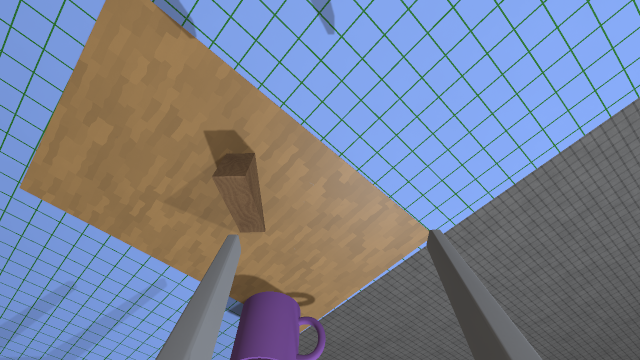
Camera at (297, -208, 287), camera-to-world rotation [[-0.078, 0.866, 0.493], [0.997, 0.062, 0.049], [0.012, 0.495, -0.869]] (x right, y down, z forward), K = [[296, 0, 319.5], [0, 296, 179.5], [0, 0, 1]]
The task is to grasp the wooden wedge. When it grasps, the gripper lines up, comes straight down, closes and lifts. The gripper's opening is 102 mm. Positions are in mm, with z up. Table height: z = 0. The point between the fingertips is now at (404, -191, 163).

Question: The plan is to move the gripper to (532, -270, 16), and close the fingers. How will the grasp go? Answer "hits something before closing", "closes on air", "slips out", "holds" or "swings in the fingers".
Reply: closes on air

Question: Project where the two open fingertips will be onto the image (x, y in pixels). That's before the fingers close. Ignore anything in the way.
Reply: (206, 236) and (292, 234)

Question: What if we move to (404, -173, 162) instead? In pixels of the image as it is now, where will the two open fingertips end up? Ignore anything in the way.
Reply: (273, 242) and (458, 237)

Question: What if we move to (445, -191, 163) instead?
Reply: (243, 292) and (410, 288)
